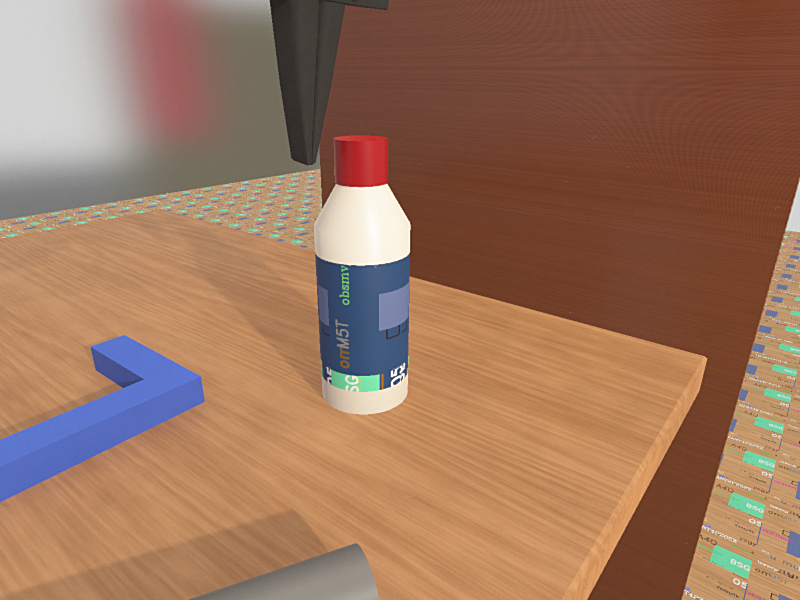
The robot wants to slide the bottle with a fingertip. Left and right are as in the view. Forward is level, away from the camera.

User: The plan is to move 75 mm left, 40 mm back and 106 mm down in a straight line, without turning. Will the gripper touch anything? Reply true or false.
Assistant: false
